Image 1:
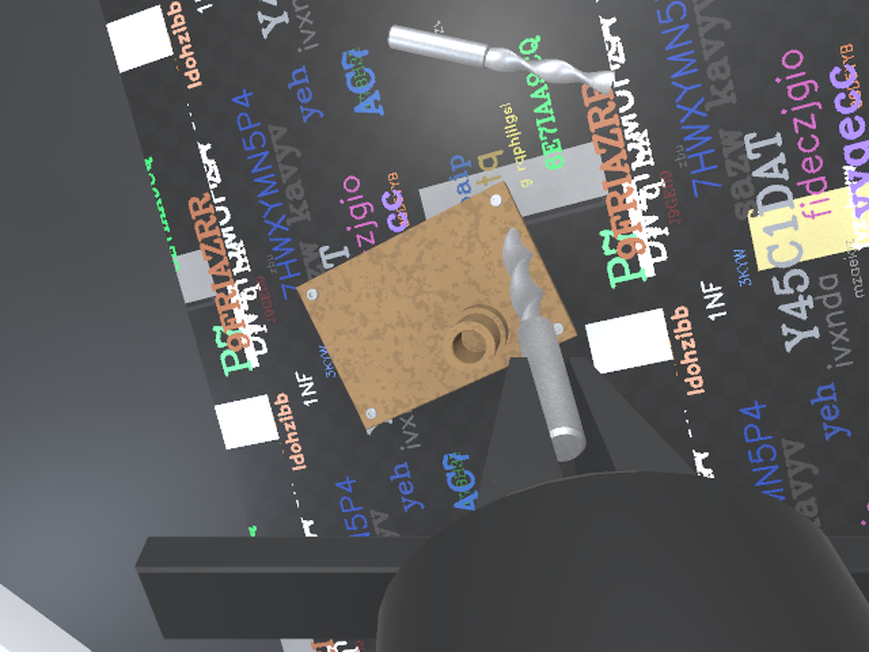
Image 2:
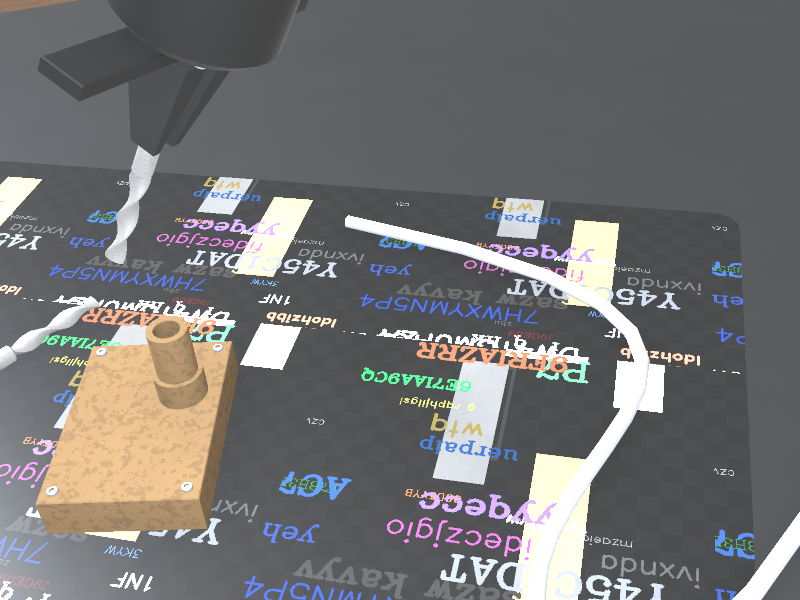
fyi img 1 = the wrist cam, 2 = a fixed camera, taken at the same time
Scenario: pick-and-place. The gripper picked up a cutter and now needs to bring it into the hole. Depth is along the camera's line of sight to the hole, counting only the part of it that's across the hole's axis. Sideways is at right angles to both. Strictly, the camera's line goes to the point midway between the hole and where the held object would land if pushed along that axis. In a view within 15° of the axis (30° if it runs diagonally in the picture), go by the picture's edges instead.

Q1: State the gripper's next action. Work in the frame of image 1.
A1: Tilt the cutter's tail end 9° left and 25° up in the image, pivoting on its leading end. Shift the cutter 15.1 mm left and 35.0 mm down in the image. Then guide it straight in.
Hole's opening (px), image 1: [469, 347]
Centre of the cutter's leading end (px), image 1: [514, 240]
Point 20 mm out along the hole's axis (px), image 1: [460, 358]
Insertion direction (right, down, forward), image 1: [0.18, -0.13, 0.98]
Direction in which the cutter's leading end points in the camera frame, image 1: [0.00, -0.55, 0.84]
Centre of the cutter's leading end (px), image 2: [114, 258]
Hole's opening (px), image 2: [166, 329]
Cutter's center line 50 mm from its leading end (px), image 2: [143, 168]
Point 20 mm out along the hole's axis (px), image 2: [156, 290]
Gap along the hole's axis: 15.4 mm
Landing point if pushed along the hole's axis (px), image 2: [122, 287]
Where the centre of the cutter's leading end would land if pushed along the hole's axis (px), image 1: [516, 240]
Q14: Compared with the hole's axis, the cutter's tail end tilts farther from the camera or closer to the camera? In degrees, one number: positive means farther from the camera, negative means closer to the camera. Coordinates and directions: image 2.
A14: -13
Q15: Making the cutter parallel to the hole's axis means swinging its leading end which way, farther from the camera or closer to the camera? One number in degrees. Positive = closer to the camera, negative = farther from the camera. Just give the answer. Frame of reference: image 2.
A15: +13
